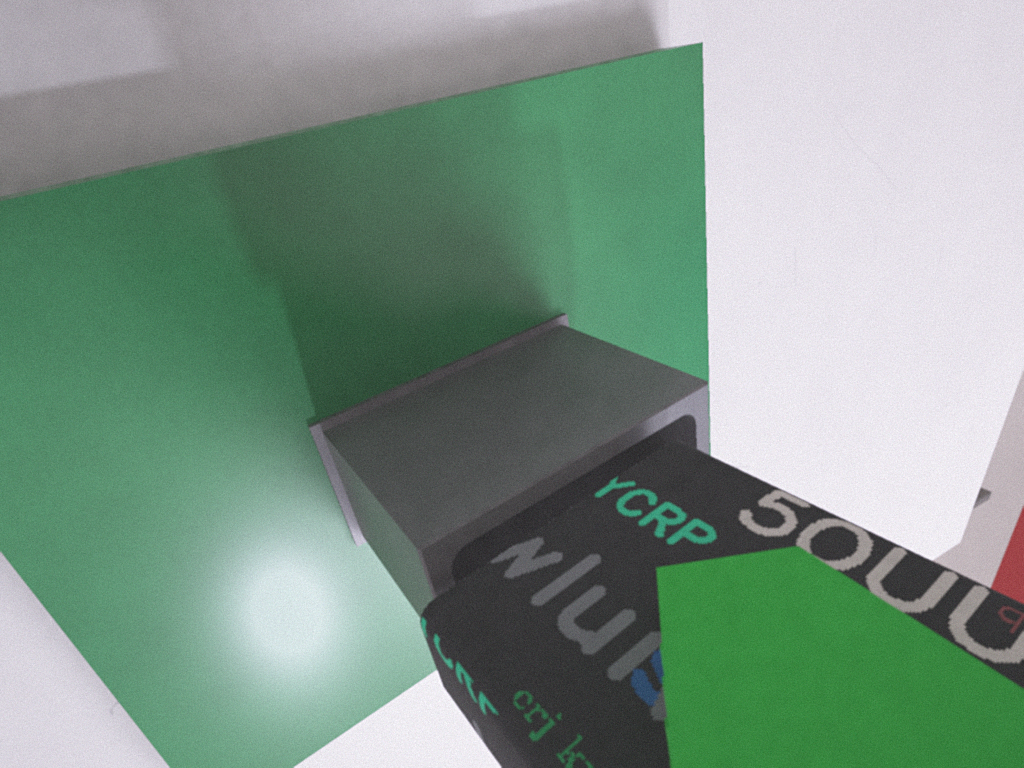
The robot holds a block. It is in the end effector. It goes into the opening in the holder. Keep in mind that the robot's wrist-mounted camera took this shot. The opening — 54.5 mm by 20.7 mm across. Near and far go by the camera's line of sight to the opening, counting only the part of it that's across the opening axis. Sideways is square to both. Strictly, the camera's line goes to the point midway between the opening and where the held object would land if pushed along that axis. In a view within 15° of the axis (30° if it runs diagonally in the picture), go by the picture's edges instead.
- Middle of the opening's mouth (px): (591, 519)
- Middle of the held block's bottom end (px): (570, 554)
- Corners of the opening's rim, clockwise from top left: (446, 555), (695, 407), (698, 492), (474, 645)
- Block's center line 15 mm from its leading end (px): (639, 608)
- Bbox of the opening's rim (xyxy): [446, 407, 698, 645]
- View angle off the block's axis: 54°
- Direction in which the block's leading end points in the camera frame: [-0.58, -0.30, 0.76]
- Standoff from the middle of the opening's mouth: 6.4 mm
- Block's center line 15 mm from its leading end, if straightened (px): (636, 610)
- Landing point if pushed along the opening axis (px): (547, 534)

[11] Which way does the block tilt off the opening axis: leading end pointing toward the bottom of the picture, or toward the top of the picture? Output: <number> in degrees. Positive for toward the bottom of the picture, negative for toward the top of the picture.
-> 2

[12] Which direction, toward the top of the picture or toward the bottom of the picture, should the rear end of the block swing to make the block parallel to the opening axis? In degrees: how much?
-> Down, 2°

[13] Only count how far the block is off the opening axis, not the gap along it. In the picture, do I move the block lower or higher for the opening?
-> Move it higher in the picture.

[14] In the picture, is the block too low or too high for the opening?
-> It's too low in the picture.

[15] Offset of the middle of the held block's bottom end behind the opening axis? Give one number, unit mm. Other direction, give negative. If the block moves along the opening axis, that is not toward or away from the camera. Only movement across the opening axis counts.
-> -7.2

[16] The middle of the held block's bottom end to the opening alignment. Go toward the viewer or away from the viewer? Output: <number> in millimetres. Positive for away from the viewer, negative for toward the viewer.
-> 7.2

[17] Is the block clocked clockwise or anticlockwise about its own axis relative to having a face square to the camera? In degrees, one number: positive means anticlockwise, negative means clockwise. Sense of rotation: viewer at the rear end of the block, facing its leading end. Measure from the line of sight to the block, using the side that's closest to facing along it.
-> -29

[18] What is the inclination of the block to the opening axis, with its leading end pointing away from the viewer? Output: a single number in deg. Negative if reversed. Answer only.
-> -1

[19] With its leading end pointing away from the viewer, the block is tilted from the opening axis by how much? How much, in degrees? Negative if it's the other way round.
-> -1
